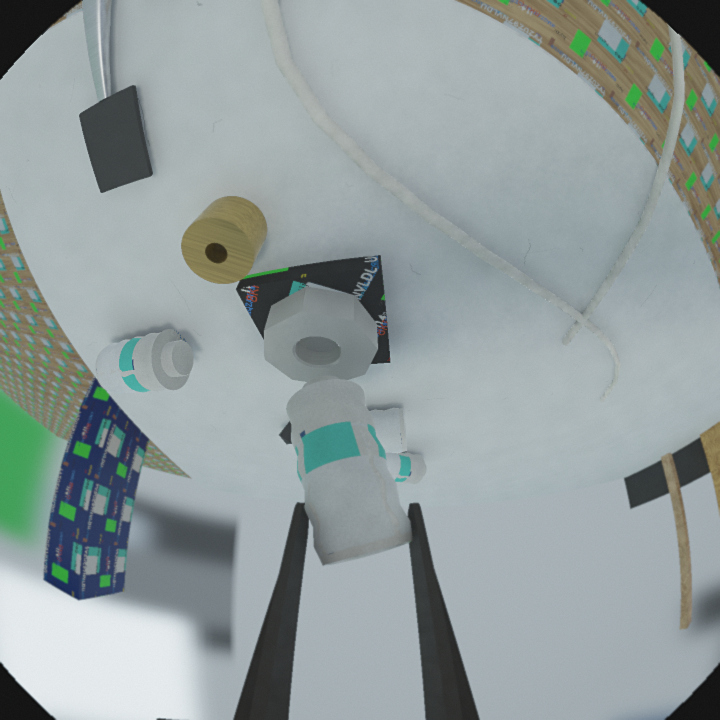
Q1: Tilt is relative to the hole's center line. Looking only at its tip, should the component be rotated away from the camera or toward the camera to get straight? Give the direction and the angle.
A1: Toward the camera, 7°
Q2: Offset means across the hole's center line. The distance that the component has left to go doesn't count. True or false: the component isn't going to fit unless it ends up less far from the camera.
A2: True
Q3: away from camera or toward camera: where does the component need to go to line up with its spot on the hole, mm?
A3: toward camera, 12 mm
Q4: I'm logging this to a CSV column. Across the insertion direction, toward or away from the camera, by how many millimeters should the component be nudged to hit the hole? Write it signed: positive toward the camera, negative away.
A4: 12
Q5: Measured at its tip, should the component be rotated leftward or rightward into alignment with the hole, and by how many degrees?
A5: Rightward, 15°
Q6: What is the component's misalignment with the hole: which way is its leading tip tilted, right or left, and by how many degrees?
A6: Left, 15 degrees
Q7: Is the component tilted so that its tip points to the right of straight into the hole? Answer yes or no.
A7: no
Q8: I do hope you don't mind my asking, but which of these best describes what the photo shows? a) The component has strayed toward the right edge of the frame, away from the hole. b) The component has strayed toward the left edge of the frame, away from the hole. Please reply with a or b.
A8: a
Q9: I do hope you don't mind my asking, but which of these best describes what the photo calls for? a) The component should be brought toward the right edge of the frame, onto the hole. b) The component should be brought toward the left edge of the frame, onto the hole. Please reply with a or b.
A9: b
